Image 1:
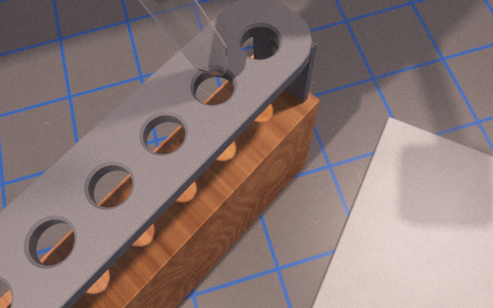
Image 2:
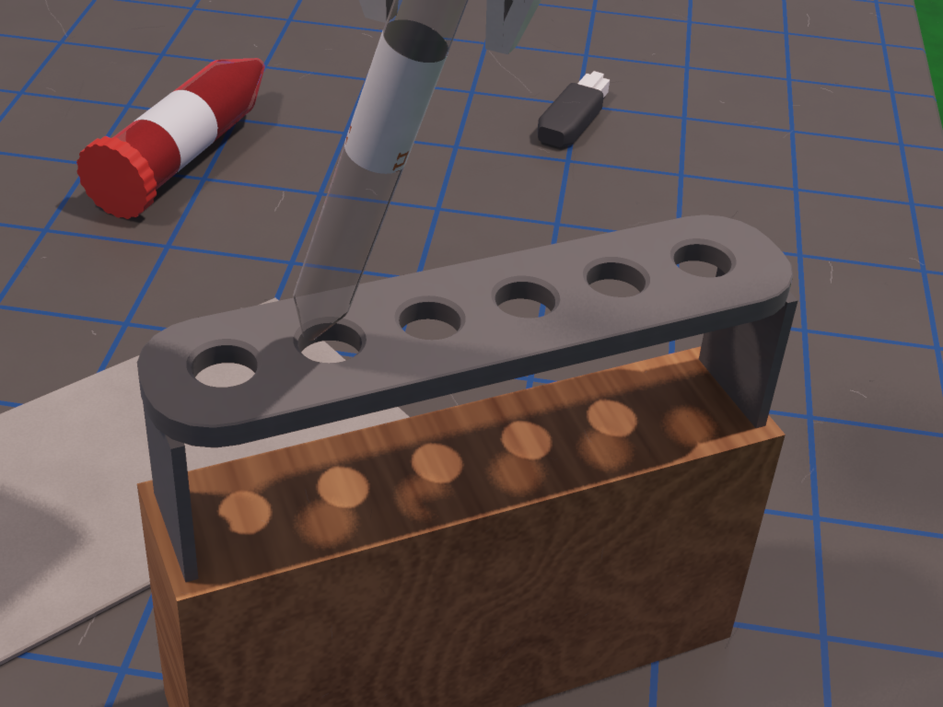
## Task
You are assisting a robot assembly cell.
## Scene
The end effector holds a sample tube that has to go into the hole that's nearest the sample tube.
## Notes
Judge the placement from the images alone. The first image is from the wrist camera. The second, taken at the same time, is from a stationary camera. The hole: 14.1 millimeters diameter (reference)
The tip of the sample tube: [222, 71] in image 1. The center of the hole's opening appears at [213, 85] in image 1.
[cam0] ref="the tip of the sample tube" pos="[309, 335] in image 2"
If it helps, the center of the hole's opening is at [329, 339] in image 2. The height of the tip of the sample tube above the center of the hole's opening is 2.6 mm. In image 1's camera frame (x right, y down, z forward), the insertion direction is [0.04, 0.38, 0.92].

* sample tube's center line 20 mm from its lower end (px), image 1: [197, 38]
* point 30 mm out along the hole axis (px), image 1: [202, 30]
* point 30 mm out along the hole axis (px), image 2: [328, 227]
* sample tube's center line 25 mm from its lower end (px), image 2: [338, 254]
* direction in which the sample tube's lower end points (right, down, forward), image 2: [-0.32, 0.66, 0.68]
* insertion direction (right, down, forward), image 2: [-0.06, 0.77, 0.64]
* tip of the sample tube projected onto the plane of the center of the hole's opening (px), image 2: [309, 344]
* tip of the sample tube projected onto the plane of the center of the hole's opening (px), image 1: [222, 75]
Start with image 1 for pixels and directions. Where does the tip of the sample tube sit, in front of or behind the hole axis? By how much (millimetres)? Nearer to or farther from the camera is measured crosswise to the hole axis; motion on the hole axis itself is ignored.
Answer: behind, 3 mm
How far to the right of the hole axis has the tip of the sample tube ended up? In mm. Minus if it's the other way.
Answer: 4
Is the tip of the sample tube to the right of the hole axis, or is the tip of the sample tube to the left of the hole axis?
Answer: right
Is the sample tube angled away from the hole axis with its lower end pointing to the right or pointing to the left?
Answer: right
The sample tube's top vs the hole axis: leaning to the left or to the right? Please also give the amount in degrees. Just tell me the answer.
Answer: left, 16°
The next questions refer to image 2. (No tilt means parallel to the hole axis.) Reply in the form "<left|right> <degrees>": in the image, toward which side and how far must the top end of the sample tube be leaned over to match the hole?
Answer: left 15
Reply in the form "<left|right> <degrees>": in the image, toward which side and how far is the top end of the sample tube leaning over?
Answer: right 15
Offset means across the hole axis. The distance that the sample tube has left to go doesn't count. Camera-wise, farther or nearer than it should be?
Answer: Nearer
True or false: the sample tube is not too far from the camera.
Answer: True
